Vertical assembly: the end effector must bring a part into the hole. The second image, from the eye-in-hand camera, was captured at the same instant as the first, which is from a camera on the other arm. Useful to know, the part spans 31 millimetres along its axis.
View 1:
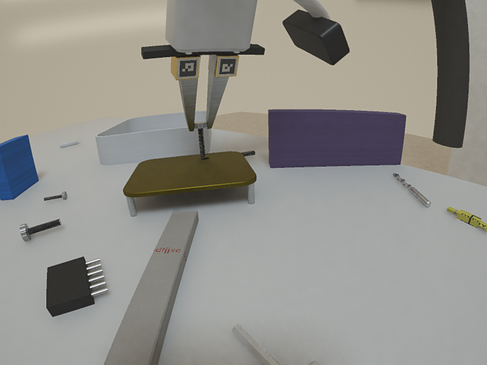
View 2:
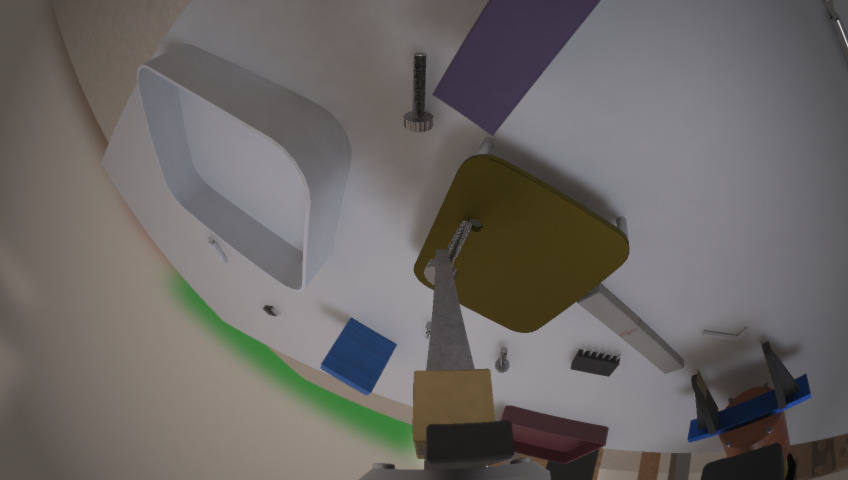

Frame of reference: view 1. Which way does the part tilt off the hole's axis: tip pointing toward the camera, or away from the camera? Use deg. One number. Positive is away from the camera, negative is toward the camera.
-1.3
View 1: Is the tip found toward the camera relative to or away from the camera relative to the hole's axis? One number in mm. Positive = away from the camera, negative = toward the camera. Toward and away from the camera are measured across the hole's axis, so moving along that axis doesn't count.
3.0
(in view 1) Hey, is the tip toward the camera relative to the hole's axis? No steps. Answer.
no
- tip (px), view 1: x=203, y=157
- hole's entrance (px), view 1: x=205, y=158
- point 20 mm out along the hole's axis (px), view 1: x=203, y=135
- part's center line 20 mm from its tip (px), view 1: x=200, y=134
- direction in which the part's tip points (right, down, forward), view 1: [0.05, 0.93, 0.36]
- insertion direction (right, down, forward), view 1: [0.04, 0.93, 0.38]
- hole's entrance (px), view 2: x=474, y=225
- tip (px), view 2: x=466, y=224
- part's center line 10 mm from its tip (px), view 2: x=458, y=240
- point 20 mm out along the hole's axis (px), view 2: x=459, y=258
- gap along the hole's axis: 0.2 mm
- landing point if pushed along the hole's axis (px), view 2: x=466, y=224
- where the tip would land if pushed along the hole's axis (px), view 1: x=203, y=157
